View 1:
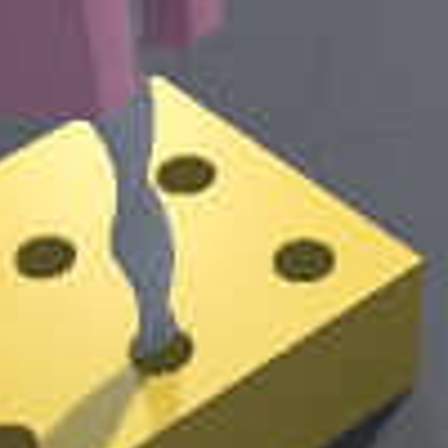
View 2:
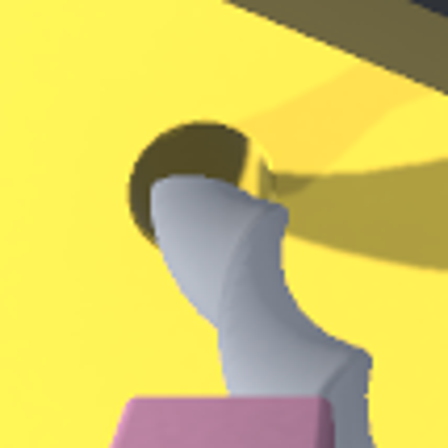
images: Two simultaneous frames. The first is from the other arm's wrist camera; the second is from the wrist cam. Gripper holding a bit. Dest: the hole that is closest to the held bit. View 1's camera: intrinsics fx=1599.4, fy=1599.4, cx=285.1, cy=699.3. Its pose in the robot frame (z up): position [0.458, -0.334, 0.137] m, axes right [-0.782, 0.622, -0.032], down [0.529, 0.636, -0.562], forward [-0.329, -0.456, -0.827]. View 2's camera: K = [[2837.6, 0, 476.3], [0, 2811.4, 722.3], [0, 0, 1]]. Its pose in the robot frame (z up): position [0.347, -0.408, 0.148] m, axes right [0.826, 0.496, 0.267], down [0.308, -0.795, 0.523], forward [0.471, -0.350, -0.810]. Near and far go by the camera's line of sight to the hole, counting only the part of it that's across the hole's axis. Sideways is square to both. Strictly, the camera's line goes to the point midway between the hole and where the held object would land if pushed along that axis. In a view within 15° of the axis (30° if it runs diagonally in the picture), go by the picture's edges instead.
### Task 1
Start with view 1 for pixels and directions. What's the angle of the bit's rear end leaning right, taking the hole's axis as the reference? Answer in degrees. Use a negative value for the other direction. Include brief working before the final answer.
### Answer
Leading end at x=156, y=338
20 mm back along its center line: x=131, y=180
If it were straight, that would be at x=135, y=179
The difference has a component of 4.6 px left
At about 10.62 px/mm, that's 4.6 / 10.62 = 0.4 mm
Its rear end leans asin(0.4 / 20) = 1° that way, so its leading end points right
Answer: -1
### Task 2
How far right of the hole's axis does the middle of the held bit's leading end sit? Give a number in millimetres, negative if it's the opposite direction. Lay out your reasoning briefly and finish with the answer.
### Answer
Leading end at x=156, y=338, hole at x=159, y=350
Gap along the axis ≈ 1.7 mm
Pushed straight in, it lands at x=158, y=350
Its miss has a component of 1.9 px left
Scale that way ≈ 9.49 px/mm
Offset = 1.9 / 9.49 = 0.2 mm
Answer: -0.2
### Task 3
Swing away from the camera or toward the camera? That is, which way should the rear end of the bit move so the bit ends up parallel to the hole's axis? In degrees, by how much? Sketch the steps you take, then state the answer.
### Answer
If it were straight, the bit would be seen about 47° from end-on
It's seen about 47° from end-on
Its rear end leans 47 - 47 = 0°
Answer: 0°
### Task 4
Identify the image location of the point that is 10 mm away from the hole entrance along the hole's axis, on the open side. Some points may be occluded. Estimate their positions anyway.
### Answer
x=150, y=276
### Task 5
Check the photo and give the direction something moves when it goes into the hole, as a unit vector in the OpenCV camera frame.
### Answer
[0.03, 0.56, 0.83]
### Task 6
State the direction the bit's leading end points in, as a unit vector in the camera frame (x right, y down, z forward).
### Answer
[0.05, 0.56, 0.83]
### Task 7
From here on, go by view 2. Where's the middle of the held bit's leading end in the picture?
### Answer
x=211, y=207
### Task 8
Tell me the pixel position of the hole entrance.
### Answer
x=202, y=190
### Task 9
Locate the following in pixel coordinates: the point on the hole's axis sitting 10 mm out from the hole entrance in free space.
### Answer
x=243, y=270
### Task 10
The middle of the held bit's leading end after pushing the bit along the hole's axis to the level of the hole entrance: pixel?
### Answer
x=204, y=194
